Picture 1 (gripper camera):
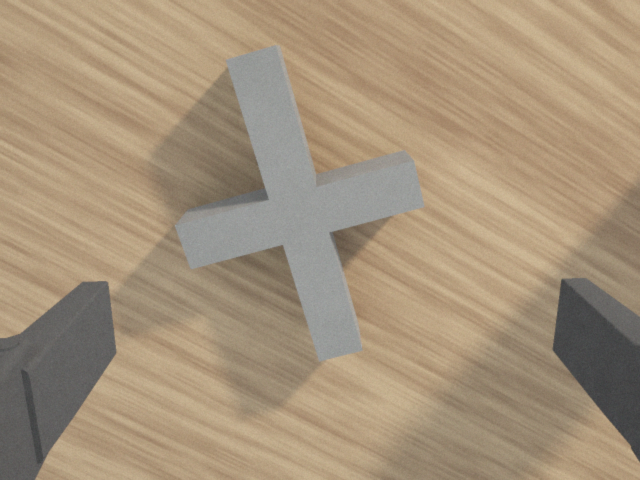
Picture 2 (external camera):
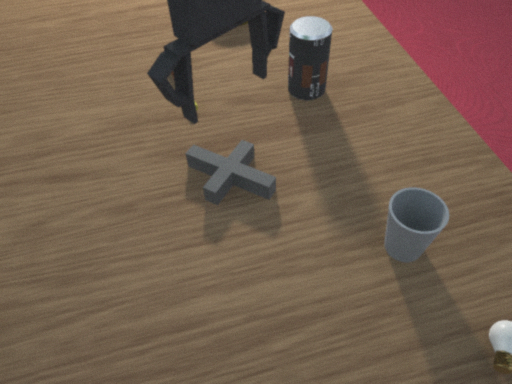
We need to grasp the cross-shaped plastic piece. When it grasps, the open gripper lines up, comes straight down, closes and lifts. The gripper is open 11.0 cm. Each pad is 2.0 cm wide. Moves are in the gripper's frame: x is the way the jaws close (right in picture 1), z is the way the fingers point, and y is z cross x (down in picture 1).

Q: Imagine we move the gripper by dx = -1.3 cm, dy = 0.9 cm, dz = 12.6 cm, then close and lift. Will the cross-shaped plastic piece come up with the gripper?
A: Yes.
